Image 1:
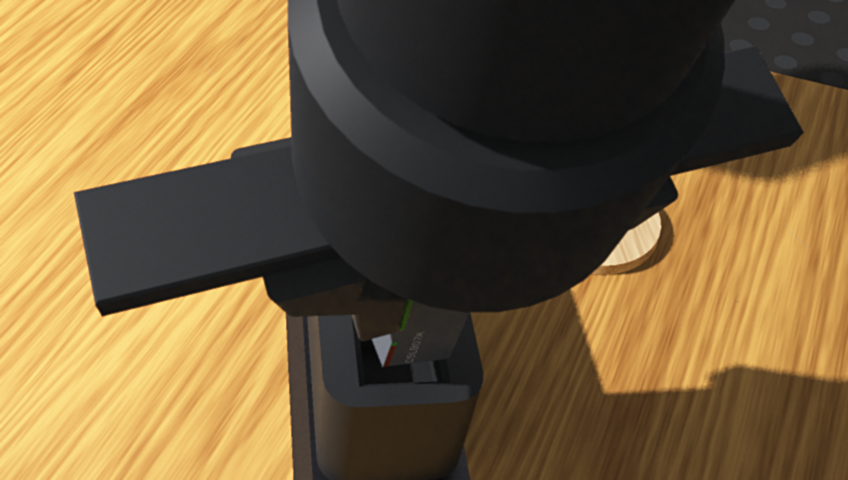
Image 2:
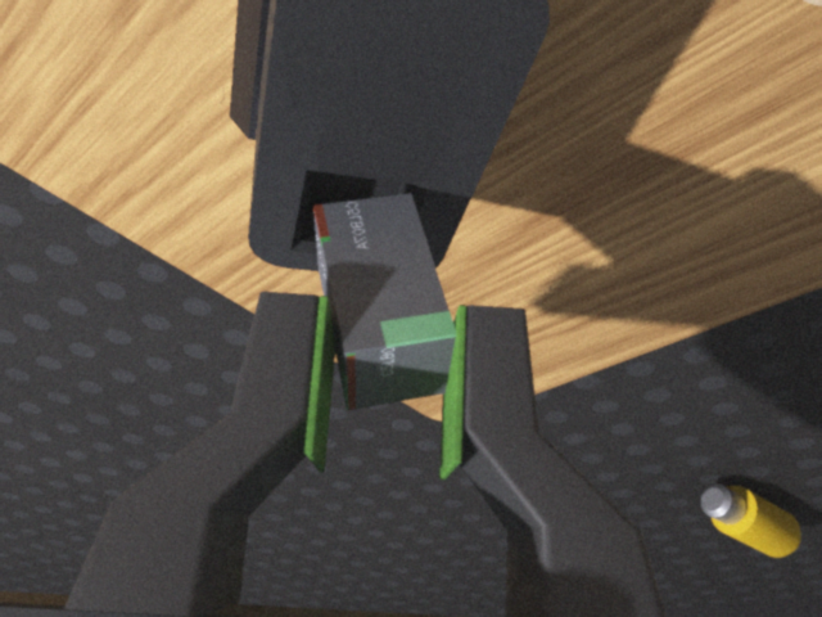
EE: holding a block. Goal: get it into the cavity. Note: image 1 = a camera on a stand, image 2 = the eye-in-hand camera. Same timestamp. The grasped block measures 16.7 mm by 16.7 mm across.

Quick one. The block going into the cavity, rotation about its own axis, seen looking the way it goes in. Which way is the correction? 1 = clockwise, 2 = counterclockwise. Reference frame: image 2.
1
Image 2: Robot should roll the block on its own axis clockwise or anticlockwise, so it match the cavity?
clockwise
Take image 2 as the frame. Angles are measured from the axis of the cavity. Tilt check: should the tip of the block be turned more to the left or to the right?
right
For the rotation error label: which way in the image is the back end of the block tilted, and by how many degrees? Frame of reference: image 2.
Right, 9°
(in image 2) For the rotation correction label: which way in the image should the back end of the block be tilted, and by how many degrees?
Left, 9°
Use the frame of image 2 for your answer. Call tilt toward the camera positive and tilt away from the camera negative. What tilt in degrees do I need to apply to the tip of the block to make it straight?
+2°
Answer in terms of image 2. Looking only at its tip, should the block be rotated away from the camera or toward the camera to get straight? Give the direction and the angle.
Toward the camera, 2°
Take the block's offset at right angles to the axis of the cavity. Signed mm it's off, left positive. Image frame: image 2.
-1 mm
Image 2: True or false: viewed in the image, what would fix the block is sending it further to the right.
False
